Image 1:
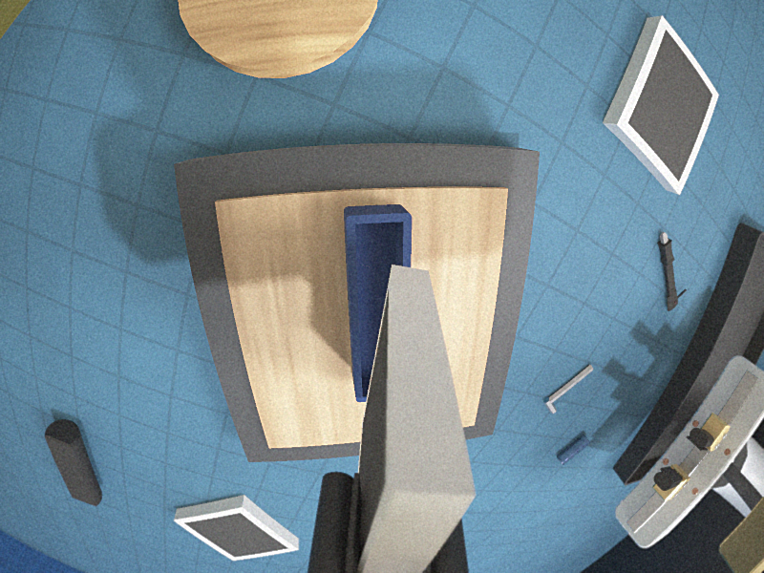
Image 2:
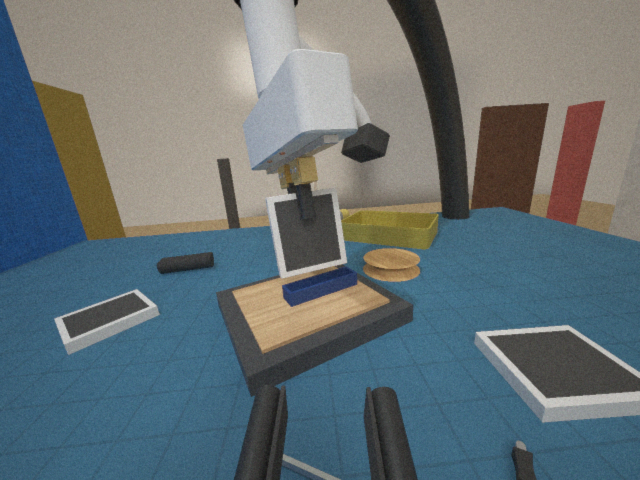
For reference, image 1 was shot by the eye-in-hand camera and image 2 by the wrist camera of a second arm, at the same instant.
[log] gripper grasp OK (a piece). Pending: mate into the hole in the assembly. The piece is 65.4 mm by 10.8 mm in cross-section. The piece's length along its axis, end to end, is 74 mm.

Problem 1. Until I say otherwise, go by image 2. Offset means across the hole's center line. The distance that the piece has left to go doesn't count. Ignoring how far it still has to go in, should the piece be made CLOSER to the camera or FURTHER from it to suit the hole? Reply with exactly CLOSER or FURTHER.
FURTHER
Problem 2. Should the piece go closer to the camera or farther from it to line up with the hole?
Farther
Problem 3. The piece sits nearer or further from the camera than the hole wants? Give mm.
Nearer, 4.5 mm.
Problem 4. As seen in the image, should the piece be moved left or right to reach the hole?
Right
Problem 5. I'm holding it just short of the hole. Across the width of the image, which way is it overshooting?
To the left.
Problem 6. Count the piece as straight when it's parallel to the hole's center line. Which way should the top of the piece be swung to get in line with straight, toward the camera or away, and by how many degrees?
Toward the camera, 9°
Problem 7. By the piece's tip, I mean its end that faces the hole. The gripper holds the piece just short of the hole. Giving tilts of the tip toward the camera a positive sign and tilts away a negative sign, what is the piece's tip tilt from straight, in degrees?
+9°
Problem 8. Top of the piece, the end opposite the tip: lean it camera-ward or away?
Camera-ward
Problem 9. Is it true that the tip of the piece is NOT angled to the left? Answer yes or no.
yes
